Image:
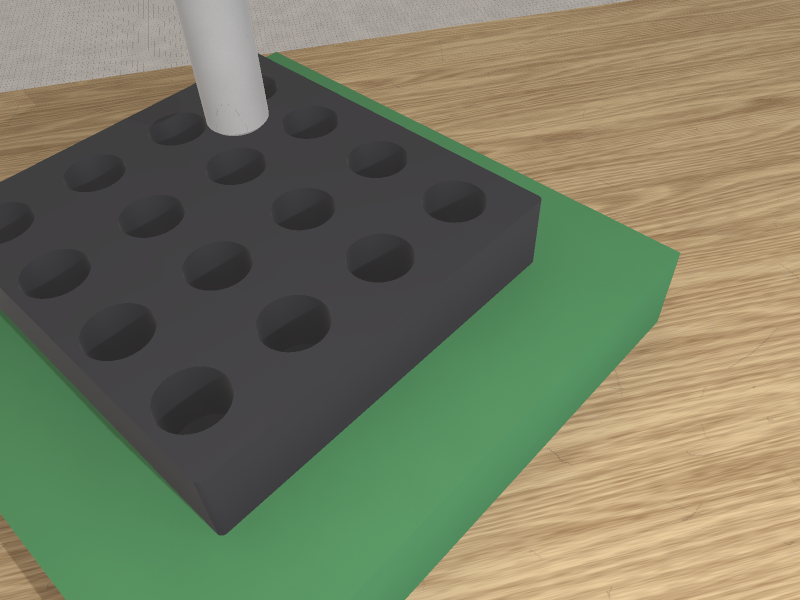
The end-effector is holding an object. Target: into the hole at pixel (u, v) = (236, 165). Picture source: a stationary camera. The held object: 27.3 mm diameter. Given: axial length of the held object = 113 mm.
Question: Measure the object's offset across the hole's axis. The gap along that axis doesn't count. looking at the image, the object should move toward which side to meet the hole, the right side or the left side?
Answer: the left side
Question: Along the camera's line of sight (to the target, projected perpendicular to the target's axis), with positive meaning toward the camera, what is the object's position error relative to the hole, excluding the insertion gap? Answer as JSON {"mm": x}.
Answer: {"mm": 29.8}
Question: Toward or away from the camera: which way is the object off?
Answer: Toward the camera
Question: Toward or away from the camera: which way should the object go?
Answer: Away from the camera
